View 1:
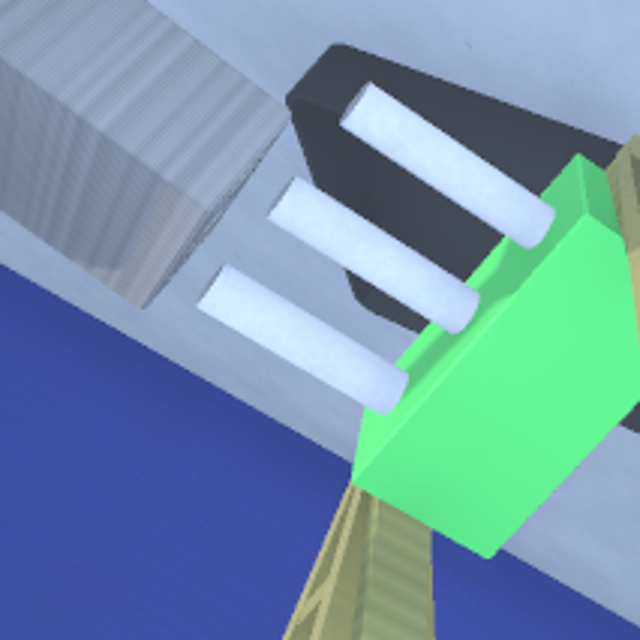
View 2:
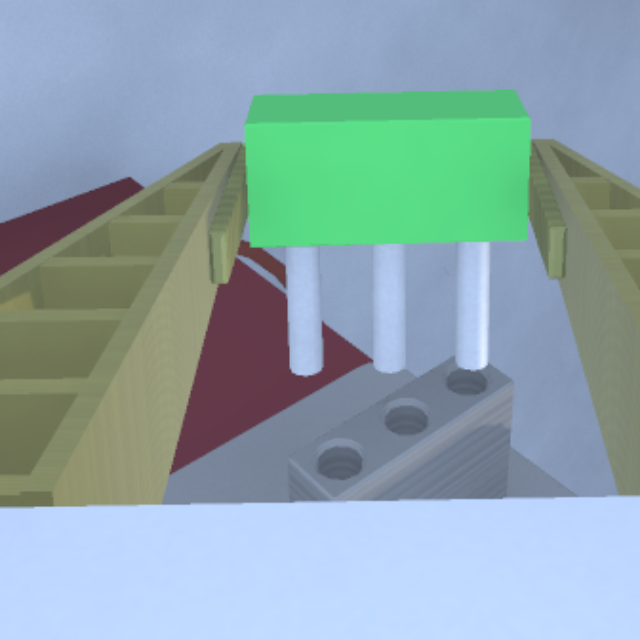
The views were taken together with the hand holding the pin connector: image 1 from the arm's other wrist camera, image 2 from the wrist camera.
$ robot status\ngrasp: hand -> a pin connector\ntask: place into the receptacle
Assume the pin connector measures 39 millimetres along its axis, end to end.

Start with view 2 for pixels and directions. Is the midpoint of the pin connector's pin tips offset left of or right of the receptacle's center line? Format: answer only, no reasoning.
Left
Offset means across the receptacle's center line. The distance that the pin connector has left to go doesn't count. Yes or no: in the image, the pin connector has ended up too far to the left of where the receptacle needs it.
Yes
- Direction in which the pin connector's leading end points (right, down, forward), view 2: [0.01, 0.96, 0.27]
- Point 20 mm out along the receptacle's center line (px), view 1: (391,356)
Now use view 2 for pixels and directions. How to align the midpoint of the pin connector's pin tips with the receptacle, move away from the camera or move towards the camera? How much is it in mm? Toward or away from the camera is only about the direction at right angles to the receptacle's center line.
7 mm towards
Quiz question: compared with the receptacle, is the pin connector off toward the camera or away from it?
Away from it
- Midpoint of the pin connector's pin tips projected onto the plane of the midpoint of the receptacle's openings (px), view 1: (253,175)
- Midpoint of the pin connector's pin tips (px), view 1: (280,195)
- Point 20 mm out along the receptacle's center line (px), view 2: (408,297)
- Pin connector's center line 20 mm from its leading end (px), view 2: (388,237)
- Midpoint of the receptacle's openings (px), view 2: (406,416)
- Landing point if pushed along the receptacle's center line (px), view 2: (389,381)
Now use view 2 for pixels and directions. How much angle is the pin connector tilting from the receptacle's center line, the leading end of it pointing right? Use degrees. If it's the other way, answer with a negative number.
1
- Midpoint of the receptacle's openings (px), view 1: (211,223)
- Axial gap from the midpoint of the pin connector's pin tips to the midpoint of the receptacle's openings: 3 mm
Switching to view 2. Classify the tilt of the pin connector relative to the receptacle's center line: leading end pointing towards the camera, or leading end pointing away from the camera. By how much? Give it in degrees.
8° towards
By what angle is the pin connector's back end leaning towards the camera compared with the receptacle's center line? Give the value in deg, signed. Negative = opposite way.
-8
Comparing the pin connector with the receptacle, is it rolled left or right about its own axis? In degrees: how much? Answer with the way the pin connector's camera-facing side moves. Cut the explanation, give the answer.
39° left
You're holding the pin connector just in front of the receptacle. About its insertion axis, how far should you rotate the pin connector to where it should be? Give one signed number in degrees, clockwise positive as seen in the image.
-39°
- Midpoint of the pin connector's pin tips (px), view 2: (389,364)
